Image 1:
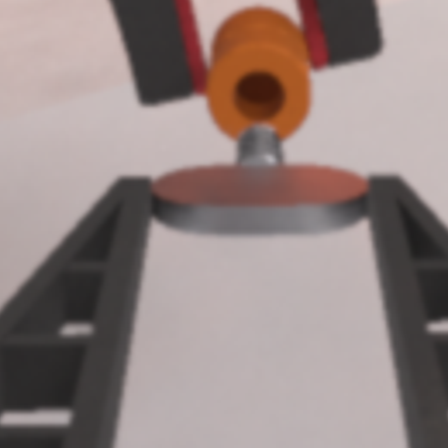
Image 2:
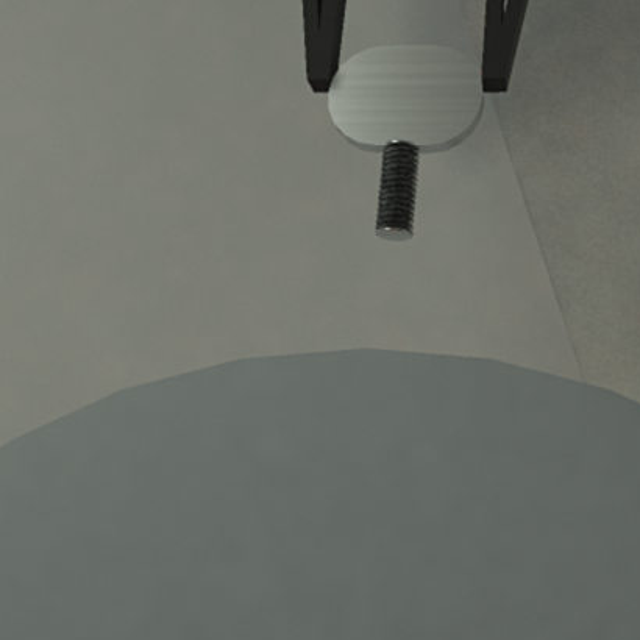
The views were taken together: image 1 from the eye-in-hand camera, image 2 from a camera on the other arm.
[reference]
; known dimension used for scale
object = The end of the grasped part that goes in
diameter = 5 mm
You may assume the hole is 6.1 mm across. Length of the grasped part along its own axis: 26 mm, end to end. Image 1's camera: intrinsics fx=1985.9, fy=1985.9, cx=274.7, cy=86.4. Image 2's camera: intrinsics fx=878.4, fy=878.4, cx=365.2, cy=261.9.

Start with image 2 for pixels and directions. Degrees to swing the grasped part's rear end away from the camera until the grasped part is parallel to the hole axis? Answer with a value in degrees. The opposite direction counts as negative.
0
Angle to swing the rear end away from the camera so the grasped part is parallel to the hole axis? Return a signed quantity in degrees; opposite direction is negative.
0
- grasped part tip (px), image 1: (259, 147)
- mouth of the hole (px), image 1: (259, 96)
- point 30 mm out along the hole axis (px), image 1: (259, 167)
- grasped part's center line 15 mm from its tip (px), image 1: (259, 187)
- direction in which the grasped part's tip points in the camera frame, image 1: [-0.01, -0.23, 0.97]
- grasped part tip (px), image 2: (393, 235)
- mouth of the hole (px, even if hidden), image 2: (378, 413)
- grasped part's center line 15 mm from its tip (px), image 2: (403, 126)
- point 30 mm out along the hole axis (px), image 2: (398, 179)
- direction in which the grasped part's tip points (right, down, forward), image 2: [-0.09, 0.96, -0.26]
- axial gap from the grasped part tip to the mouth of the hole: 22.3 mm
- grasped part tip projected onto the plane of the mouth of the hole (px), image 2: (378, 413)
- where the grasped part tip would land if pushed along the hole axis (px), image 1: (259, 96)
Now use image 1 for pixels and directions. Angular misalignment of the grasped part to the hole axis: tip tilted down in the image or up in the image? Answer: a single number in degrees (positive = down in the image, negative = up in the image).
0
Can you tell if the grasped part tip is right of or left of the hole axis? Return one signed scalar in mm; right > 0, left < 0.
0.0
